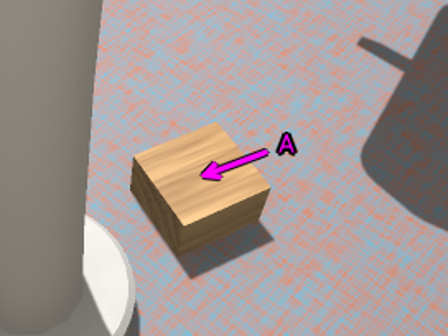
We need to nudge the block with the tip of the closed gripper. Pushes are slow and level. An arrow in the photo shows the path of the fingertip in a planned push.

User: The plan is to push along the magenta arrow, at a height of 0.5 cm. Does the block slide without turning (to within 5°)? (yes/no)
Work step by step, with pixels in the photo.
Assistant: The push goes from (265, 152) to (204, 175).
In the photo, it goes mostly left.
The center of mass is at (197, 188). Projected to the push's height, it's at (194, 199).
The push's line passes above the center of mass.
Pushing left, above the center of mass, turns it counterclockwise.
Answer: no
